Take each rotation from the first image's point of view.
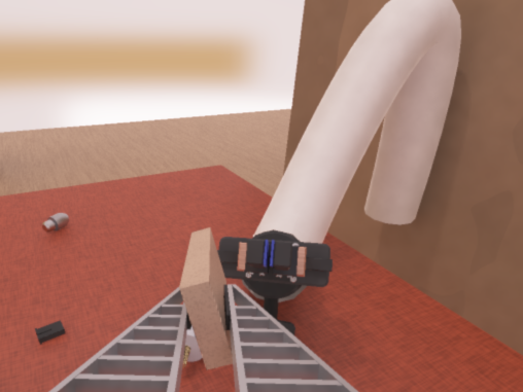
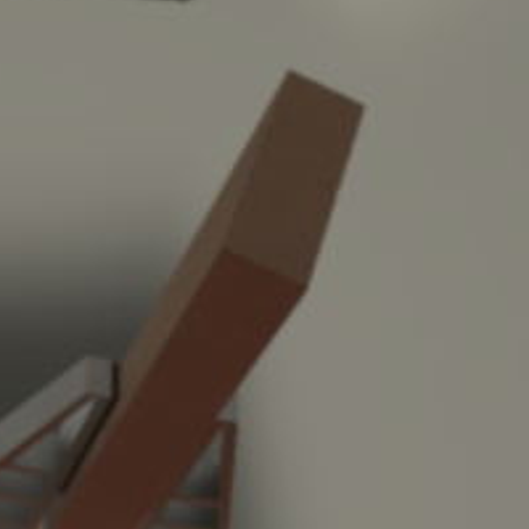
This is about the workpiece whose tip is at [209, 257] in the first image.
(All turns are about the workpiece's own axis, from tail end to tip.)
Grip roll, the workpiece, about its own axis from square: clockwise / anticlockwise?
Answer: anticlockwise
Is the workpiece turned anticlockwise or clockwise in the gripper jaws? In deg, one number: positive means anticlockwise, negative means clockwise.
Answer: 17.1
